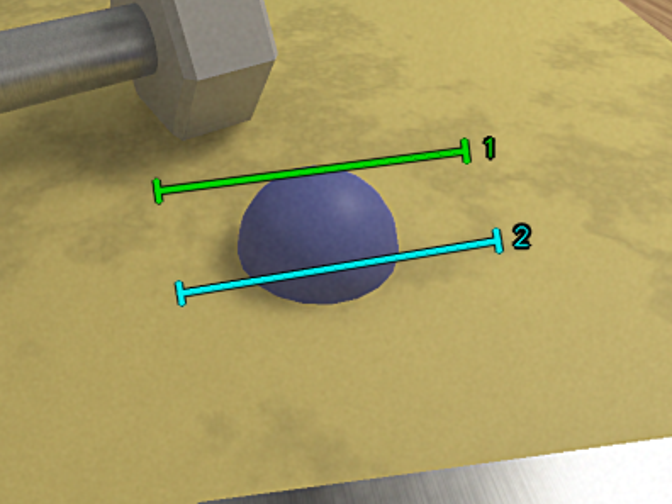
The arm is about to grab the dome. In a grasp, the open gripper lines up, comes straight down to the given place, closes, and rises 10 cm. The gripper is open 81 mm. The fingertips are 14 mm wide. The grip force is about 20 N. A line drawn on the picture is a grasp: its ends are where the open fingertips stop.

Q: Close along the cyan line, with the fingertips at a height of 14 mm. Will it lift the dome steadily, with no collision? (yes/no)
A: no
